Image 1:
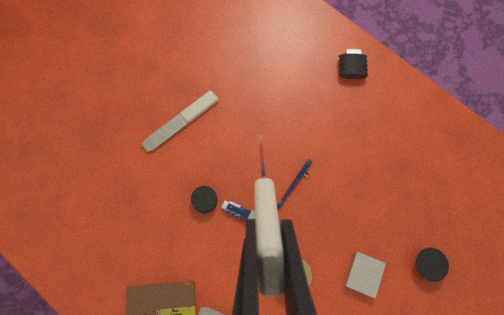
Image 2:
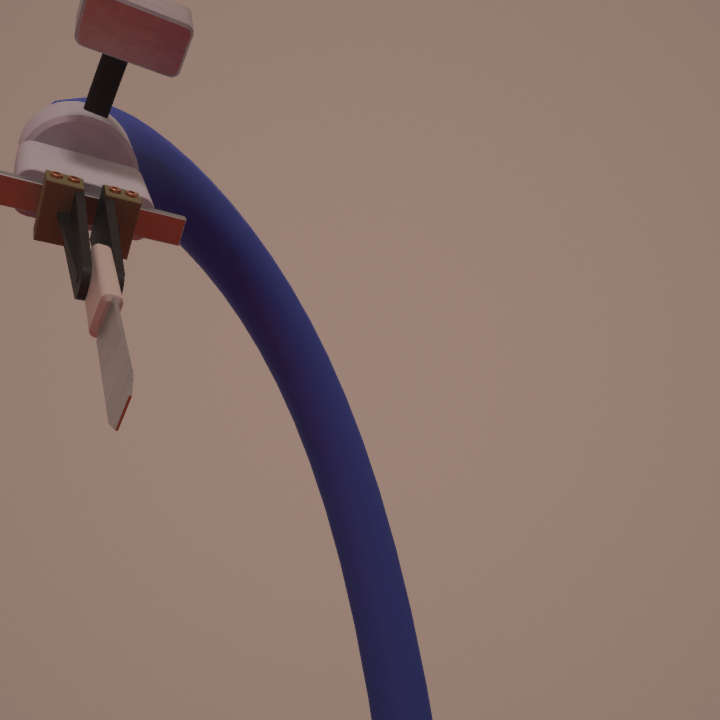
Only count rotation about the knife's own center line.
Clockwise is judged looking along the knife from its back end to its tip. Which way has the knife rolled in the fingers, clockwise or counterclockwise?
Counterclockwise
